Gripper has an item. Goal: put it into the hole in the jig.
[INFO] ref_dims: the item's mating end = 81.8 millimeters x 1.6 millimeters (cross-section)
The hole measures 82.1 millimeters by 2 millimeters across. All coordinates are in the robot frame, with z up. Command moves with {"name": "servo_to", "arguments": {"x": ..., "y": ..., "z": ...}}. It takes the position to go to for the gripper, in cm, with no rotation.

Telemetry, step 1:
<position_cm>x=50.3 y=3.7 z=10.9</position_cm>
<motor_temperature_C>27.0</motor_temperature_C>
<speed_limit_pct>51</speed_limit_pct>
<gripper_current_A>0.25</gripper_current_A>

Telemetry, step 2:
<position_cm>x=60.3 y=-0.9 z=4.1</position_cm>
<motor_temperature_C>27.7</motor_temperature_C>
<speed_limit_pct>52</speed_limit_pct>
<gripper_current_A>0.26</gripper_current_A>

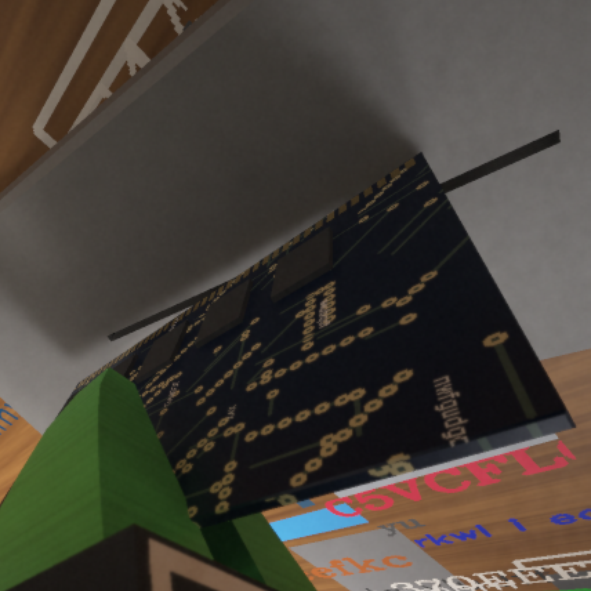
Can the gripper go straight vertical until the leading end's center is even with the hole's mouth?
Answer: {"name": "servo_to", "arguments": {"x": 60.3, "y": -0.9, "z": 3.8}}
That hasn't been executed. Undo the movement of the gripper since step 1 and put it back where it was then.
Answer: {"name": "servo_to", "arguments": {"x": 50.3, "y": 3.7, "z": 10.9}}
